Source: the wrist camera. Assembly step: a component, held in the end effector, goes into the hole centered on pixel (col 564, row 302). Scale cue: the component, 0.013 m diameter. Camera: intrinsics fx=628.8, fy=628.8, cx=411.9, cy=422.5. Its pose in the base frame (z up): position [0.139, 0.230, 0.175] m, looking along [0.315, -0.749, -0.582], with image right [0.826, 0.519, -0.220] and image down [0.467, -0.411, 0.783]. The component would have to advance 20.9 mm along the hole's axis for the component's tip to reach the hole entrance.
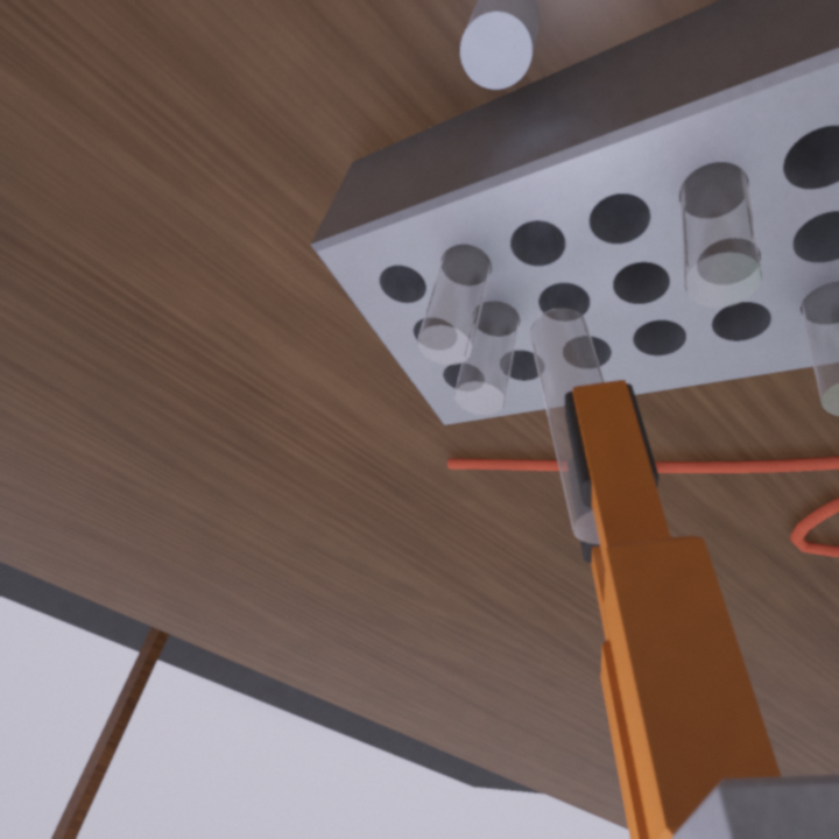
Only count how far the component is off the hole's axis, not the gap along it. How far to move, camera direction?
11 mm away from the camera.
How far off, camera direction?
11 mm too close to the camera.
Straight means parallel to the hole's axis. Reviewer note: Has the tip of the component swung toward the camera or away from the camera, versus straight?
The tip has swung 3° away from the camera.
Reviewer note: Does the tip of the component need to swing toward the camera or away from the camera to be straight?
The tip needs to swing 3° toward the camera.
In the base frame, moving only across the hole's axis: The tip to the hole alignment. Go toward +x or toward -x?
+x
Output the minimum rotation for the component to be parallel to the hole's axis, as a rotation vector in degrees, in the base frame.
[11, -10, 0]
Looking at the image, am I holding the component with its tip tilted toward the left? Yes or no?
Yes
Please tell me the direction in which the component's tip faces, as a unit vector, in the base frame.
[-0.17, -0.19, -0.97]
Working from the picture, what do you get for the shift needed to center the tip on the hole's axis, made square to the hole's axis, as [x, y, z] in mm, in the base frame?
[7.2, -7.8, 0.0]
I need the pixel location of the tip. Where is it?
(557, 327)
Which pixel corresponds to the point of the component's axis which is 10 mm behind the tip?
(565, 357)
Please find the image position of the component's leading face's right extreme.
(582, 325)
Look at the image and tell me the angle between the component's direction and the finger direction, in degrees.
2
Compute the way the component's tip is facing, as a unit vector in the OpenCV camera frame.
[-0.02, -0.76, 0.65]
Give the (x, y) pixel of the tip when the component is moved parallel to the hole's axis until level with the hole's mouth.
(564, 270)
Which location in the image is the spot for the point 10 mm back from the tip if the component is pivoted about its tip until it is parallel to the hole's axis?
(553, 358)
